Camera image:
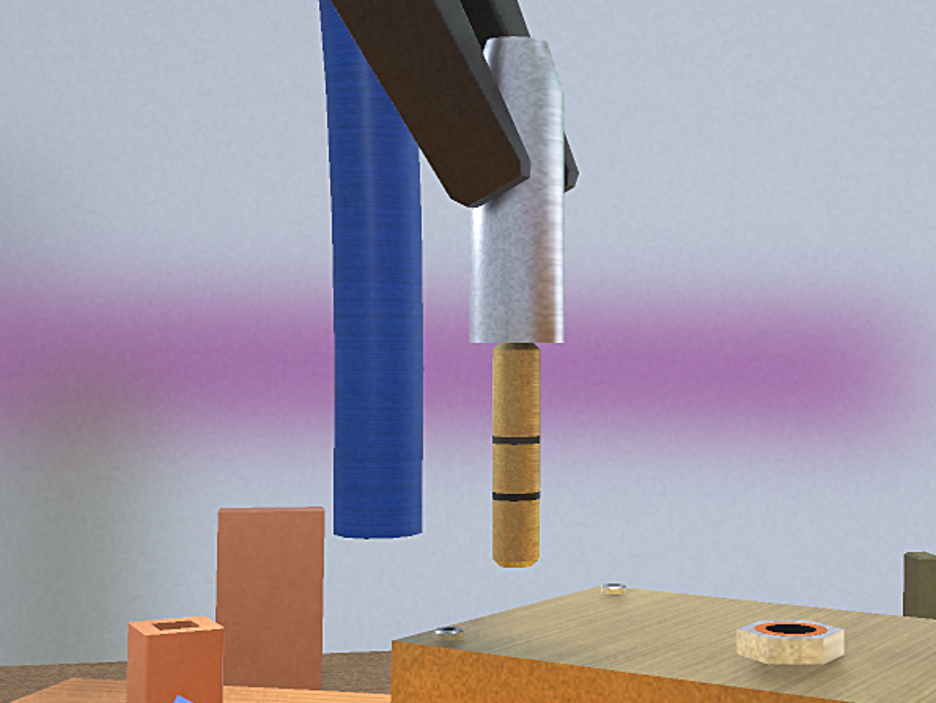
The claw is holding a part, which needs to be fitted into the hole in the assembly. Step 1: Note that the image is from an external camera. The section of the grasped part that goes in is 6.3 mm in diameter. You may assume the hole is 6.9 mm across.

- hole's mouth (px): (790,629)
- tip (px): (516,565)
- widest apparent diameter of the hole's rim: 52 px
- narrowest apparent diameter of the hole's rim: 10 px
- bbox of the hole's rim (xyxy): [765, 624, 816, 634]
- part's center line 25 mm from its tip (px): (516,379)
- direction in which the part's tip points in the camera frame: [0.00, 1.00, 0.00]
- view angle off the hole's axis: 79.3 degrees
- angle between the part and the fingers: 26.8 degrees
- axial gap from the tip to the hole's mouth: 8 mm
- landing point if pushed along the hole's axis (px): (515,622)

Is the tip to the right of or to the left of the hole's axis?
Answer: left

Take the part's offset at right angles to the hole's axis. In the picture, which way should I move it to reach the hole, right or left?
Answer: right

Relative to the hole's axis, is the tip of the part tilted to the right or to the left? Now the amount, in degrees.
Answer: 0.8 degrees right

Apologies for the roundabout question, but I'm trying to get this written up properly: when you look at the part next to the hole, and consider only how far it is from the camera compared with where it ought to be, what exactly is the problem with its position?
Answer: It's too far from the camera

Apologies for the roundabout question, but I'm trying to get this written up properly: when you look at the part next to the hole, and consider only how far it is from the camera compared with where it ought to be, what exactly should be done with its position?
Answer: Move it closer to the camera
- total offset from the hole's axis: 37 mm
